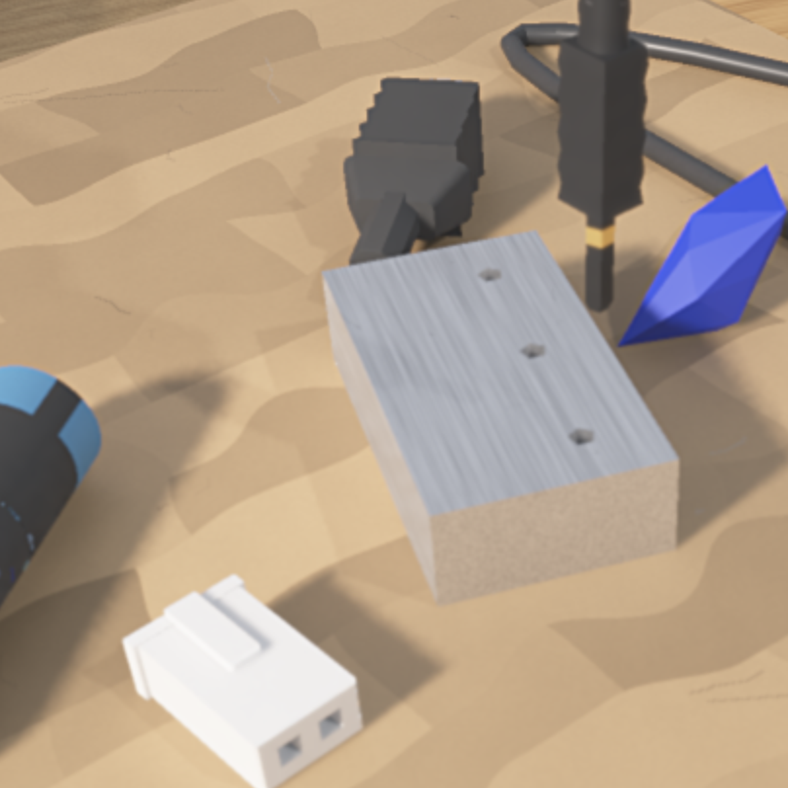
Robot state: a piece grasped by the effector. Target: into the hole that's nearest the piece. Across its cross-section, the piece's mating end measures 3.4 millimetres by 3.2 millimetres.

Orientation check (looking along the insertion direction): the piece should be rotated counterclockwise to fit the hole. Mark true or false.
False

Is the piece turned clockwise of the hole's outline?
No.

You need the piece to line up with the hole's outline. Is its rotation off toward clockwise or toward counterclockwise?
It's off toward counterclockwise.

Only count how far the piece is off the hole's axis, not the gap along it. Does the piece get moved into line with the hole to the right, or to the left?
left
